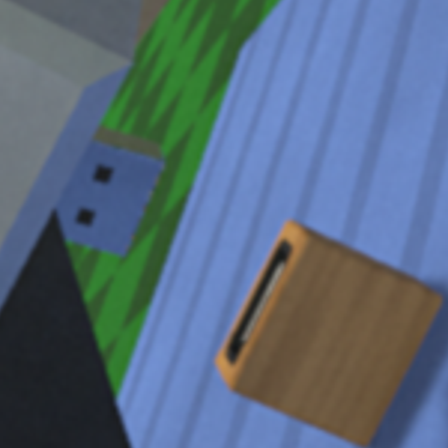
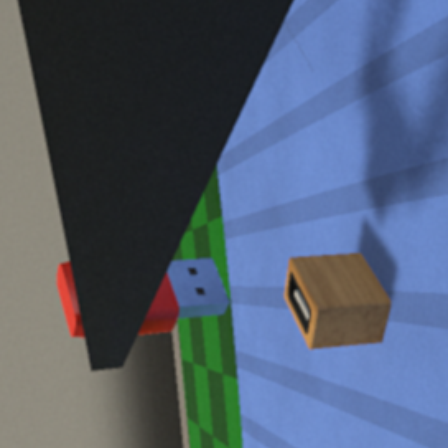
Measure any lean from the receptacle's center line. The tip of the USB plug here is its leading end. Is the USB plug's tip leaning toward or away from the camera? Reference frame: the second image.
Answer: It's leaning away from the camera.
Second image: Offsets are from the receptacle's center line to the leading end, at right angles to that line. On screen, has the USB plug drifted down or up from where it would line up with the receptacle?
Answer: Up
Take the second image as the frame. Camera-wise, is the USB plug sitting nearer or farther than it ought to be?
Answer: farther
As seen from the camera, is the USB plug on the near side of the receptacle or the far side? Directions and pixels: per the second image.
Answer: far
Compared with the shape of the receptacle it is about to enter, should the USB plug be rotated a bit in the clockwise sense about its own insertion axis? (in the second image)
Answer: No
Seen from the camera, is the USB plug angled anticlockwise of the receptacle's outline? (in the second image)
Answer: No
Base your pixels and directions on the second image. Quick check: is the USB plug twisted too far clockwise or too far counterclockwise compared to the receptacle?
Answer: clockwise
